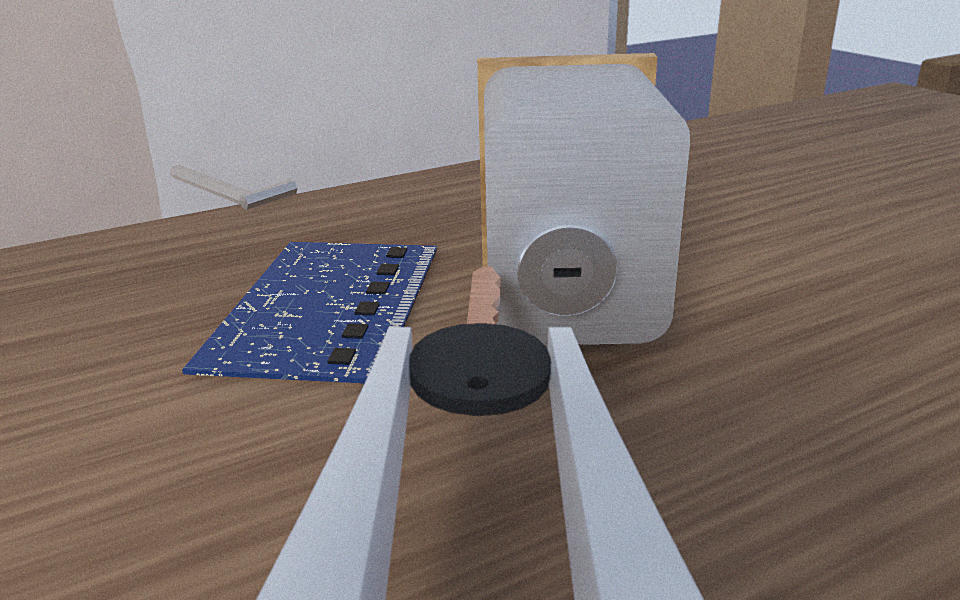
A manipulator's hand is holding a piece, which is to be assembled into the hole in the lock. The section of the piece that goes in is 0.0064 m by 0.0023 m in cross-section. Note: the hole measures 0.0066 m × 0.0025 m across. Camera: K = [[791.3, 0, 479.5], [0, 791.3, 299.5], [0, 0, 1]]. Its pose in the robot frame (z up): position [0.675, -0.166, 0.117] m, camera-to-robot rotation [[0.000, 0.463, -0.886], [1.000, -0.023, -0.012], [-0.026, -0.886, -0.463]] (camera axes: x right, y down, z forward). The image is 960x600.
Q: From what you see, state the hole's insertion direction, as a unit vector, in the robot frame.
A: [-1.00, 0.00, 0.00]
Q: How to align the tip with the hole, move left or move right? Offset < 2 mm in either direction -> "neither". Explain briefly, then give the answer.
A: Tip at (487, 270), hole at (567, 272)
Gap along the axis ≈ 6.1 mm
Pushed straight in, it lands at (487, 259)
Its miss has a component of 77.9 px left
Scale that way ≈ 4.2 px/mm
Offset = 77.9 / 4.2 = 18.5 mm
So: right
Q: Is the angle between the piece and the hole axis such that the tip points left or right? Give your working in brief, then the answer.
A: Tip at (487, 270)
50 mm back along its center line: (477, 397)
If it were straight, that would be at (489, 394)
The difference has a component of 13.0 px left
At about 5.7 px/mm, that's 13.0 / 5.7 = 2.3 mm
Its rear end leans asin(2.3 / 50) = 3° that way, so its tip points right
So: right
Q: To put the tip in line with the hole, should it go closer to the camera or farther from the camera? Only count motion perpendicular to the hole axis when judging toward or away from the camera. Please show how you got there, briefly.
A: Tip at (487, 270), hole at (567, 272)
Gap along the axis ≈ 6.1 mm
Pushed straight in, it lands at (487, 259)
Its miss has a component of 22.6 px closer to the camera
Scale that way ≈ 3.79 px/mm
Offset = 22.6 / 3.79 = 6.0 mm
So: farther
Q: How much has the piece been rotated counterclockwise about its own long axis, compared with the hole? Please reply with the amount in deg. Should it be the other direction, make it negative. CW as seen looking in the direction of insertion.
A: -1
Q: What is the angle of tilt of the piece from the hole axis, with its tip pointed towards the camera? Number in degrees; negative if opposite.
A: 0
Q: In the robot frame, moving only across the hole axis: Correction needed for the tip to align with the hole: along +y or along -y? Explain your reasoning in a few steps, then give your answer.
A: Move right ≈ 18.5 mm, along [0.00, 0.99, 0.11]
Move farther from the camera ≈ 6.0 mm, along [0.00, 0.11, -0.99]
y: 18.5 × 0.99 + 6.0 × 0.11 = 19.0 mm
So: +y
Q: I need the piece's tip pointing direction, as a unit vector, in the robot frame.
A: [-1.00, 0.04, 0.01]
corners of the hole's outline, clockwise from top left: (553, 268), (581, 267), (581, 276), (553, 277)
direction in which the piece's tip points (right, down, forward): [0.04, -0.47, 0.88]
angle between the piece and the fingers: 3°
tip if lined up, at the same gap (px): (569, 283)
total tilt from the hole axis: 3°
